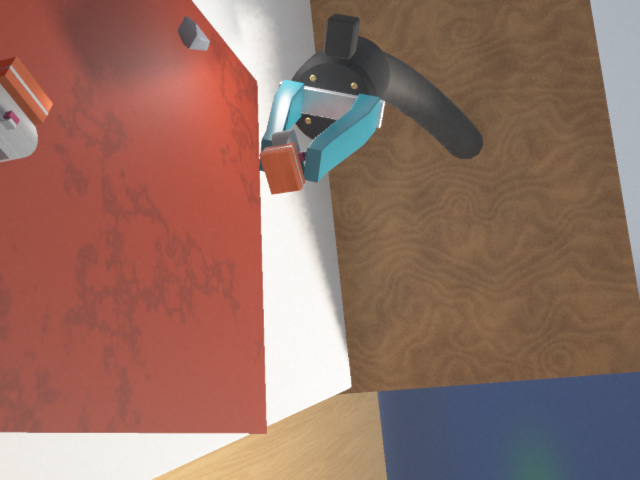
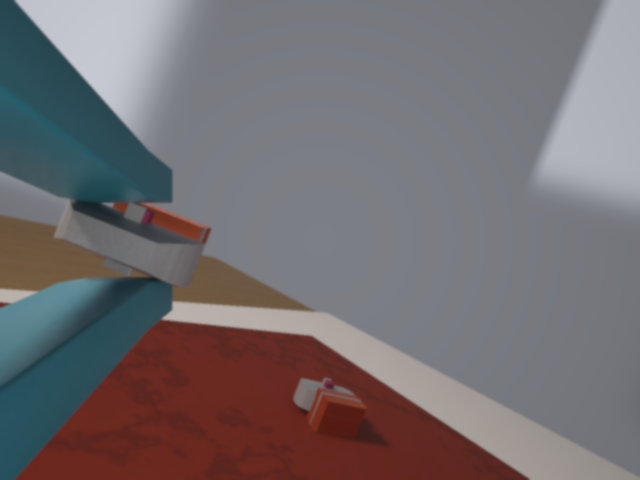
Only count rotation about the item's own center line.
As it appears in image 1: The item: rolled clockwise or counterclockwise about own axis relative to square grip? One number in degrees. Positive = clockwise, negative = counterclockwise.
-22
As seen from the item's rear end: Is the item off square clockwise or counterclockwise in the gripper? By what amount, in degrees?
clockwise, 22 degrees
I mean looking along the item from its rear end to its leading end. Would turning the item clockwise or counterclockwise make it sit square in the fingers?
counterclockwise
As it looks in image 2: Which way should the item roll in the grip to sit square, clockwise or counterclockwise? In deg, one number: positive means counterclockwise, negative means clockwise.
22
